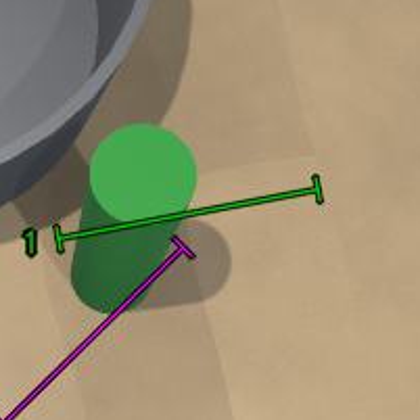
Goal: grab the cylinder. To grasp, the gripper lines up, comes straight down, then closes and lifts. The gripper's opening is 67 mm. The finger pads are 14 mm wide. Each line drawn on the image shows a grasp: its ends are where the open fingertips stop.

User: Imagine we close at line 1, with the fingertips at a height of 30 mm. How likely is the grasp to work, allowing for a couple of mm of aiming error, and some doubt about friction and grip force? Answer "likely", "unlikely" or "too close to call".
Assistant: likely
